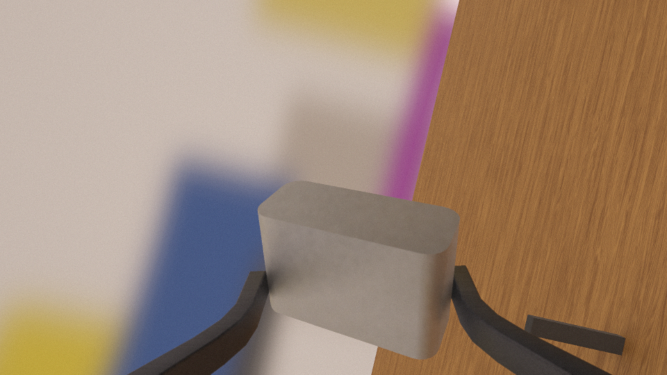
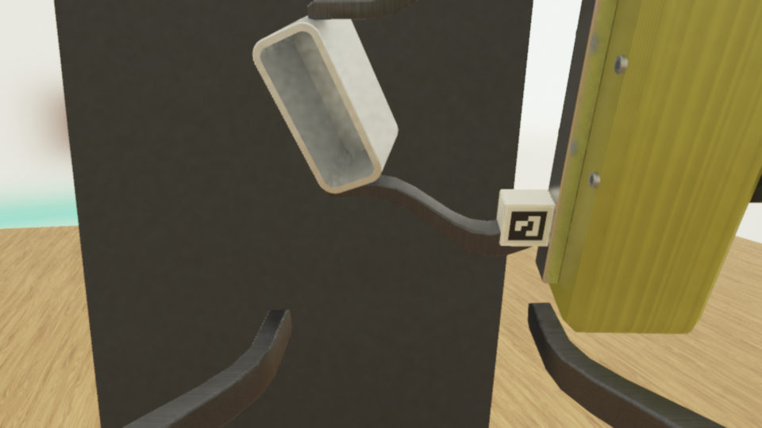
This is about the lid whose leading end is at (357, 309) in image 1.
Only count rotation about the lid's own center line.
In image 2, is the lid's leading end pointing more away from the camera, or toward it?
Toward

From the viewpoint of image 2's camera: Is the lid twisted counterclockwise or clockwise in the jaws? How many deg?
Counterclockwise, 23°

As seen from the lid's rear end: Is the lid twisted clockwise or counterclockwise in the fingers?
Clockwise

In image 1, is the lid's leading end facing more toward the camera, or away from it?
Away
